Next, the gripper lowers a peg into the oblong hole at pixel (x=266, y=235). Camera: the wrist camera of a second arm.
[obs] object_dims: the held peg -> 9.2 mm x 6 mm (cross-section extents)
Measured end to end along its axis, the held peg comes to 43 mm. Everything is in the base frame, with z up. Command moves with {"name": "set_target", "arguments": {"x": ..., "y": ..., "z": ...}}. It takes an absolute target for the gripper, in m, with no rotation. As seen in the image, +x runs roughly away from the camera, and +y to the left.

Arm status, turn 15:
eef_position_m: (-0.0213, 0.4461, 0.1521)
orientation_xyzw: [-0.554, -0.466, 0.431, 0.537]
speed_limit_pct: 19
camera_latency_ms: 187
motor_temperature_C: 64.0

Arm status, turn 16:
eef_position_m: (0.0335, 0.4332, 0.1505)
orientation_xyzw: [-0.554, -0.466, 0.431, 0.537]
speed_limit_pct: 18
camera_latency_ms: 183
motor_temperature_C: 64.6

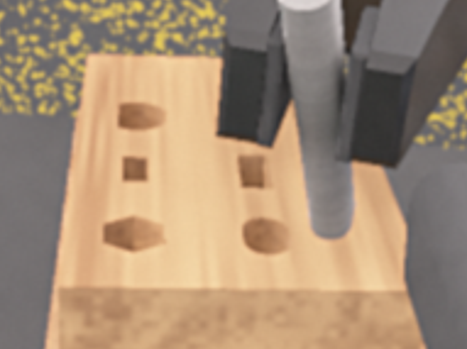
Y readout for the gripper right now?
0.4332 m

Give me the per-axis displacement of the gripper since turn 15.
(0.0548, -0.0129, -0.0016)
